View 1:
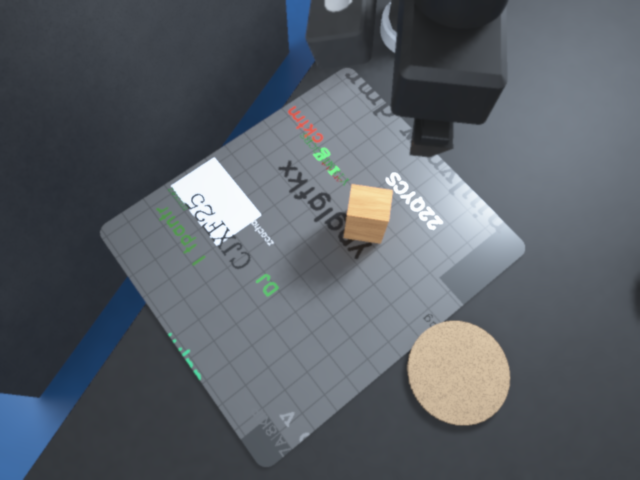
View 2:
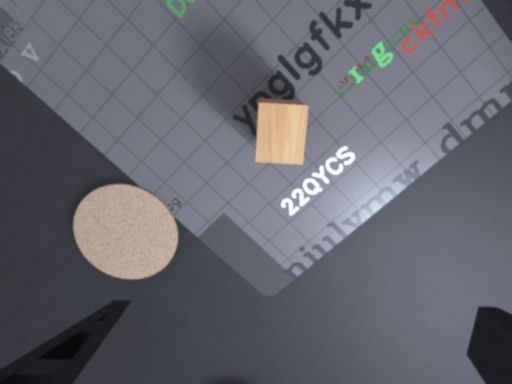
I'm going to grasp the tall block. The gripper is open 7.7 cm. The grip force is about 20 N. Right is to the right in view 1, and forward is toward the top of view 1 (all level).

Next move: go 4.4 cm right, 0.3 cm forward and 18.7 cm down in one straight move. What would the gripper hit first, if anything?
Nothing
